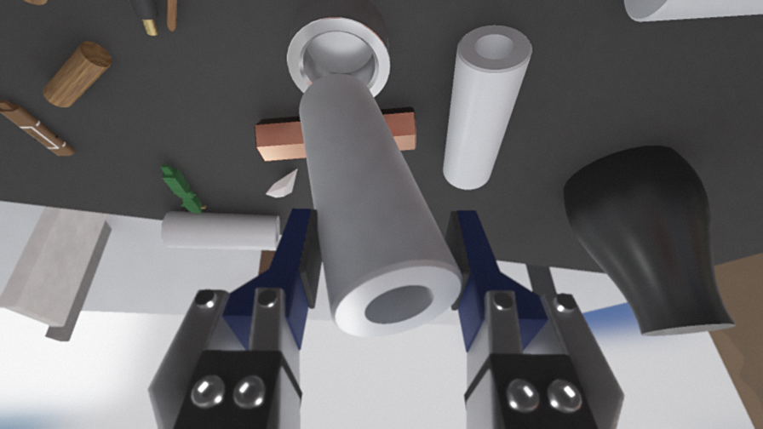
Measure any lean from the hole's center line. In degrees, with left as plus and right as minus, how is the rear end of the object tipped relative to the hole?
-10°
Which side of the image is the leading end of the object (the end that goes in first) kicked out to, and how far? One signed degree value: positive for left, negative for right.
10°
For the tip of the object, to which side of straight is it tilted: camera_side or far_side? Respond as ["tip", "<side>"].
["tip", "far_side"]
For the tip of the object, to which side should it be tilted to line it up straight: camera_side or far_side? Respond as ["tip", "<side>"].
["tip", "camera_side"]
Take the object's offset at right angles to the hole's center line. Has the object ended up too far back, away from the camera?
Yes
